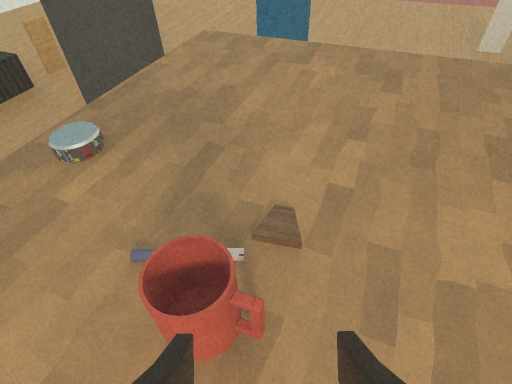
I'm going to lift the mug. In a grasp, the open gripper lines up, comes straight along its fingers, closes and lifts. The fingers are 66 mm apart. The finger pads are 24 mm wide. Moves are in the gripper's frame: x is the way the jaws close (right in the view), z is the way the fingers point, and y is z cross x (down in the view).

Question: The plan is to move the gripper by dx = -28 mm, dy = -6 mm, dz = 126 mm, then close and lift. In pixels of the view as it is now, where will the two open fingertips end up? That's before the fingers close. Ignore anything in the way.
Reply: (192, 275) and (268, 274)

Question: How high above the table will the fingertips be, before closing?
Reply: 95 mm

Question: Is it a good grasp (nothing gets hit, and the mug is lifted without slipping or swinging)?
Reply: Yes.

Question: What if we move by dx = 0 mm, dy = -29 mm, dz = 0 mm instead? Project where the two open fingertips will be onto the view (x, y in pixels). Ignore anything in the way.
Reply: (192, 296) and (335, 294)

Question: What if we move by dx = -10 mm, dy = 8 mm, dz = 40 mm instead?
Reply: (192, 337) and (304, 335)
